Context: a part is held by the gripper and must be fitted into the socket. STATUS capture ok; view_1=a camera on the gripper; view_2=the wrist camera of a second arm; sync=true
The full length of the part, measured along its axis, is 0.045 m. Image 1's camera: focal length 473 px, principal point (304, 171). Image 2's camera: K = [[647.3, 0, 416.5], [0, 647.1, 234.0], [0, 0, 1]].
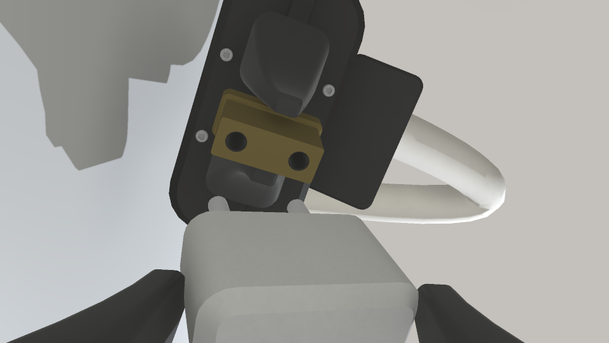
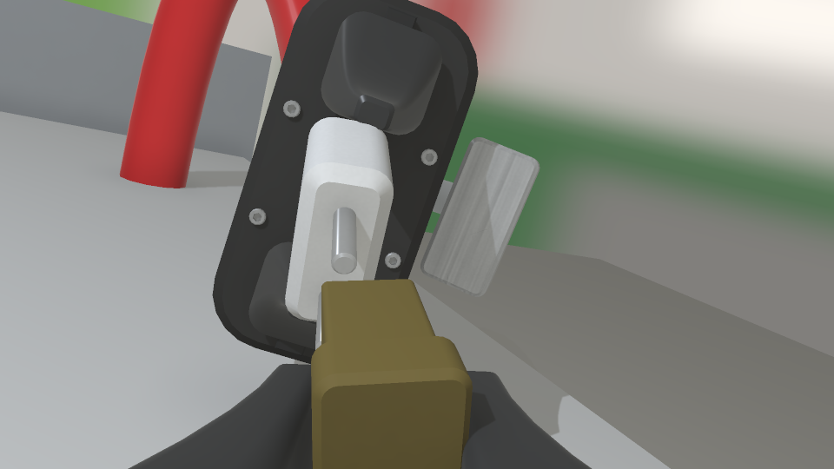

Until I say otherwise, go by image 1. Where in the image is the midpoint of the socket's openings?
(267, 151)
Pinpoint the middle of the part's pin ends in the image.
(257, 204)
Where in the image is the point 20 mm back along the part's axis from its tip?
(278, 252)
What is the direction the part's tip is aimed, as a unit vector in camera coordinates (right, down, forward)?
[-0.30, -0.41, 0.86]
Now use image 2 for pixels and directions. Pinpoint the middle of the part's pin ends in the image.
(335, 309)
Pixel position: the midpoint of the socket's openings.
(366, 386)
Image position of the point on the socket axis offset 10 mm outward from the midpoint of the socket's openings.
(360, 349)
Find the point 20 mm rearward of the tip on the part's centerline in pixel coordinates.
(337, 247)
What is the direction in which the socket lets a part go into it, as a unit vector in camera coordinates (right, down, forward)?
[0.17, 0.32, -0.93]
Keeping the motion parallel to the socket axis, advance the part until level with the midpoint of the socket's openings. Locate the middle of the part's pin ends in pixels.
(345, 398)
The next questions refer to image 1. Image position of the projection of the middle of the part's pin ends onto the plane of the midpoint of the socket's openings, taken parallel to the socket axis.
(258, 158)
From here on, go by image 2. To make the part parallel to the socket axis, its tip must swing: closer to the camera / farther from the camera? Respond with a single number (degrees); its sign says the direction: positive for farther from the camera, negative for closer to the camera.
-12.0
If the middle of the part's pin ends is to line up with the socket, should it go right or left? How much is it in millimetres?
3.1 mm right
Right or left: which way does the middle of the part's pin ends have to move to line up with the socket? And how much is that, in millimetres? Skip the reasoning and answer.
3.1 mm right
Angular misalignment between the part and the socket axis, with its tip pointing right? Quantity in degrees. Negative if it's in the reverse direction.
-5.3
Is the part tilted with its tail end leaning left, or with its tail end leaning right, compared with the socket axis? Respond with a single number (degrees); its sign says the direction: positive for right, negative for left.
5.3
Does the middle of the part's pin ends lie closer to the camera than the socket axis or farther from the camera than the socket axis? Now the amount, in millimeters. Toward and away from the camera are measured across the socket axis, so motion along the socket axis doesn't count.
1.4 mm farther
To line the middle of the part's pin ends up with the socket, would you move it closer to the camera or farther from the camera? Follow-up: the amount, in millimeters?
1.4 mm closer
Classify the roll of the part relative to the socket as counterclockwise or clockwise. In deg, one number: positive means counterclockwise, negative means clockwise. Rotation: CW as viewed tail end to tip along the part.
8.7
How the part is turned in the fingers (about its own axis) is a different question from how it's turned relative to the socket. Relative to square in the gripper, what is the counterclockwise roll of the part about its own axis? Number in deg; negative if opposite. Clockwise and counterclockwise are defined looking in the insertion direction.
-10.1
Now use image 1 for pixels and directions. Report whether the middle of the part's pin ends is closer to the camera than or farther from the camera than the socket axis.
farther
